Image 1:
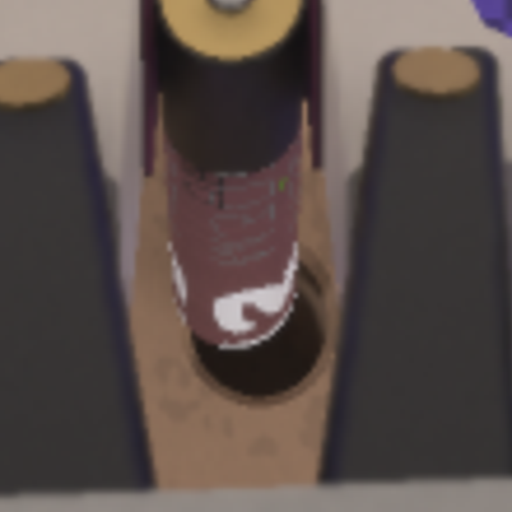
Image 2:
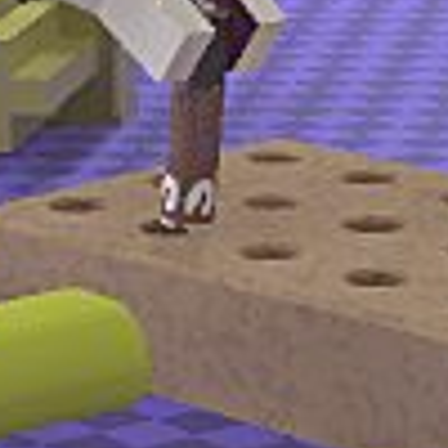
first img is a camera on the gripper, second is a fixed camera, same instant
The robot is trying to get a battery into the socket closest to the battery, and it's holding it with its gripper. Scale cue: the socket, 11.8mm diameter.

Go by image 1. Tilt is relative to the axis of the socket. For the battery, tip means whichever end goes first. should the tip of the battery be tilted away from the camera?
yes
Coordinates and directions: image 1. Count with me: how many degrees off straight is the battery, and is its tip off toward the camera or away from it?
5.2 degrees, toward the camera.
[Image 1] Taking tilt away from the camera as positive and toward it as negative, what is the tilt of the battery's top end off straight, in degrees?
+5.2°
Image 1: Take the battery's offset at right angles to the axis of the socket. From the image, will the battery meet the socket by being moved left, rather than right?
No
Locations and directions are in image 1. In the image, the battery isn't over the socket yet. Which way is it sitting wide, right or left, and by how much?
Left, 2.4 mm
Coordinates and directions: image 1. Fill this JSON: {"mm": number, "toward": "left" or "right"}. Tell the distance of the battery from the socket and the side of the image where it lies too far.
{"mm": 2.4, "toward": "left"}
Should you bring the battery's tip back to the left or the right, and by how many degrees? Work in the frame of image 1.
The left, 3.7°
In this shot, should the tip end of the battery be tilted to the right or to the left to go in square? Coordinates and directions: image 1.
It should be tilted to the left.
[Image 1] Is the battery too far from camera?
Yes
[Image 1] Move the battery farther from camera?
No
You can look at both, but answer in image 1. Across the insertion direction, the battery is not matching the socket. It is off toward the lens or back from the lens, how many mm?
Back from the lens, 1.8 mm.
